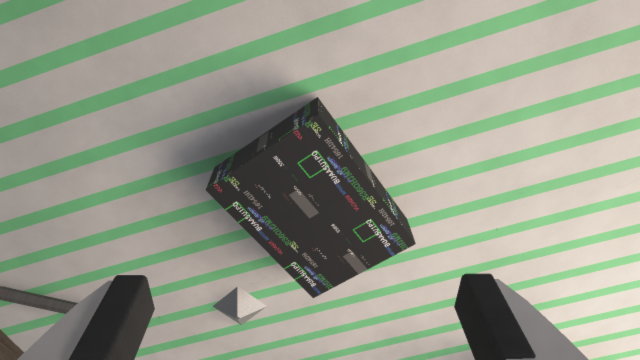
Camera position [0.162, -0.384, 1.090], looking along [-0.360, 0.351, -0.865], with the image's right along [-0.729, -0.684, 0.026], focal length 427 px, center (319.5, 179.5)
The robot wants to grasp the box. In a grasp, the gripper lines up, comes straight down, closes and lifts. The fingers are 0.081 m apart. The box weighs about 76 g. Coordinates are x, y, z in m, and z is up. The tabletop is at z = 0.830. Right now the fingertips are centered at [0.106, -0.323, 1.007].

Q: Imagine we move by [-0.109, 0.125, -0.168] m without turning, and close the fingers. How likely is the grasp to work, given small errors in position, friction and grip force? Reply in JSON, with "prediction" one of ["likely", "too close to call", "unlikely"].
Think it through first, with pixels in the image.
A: Open fingertips: [252, 291] and [353, 290]
Their height above the table: 0.009 m
Way in: clear.
Between the pads: nothing. They close 0.008 m to the side of it.
Answer: {"prediction": "unlikely"}
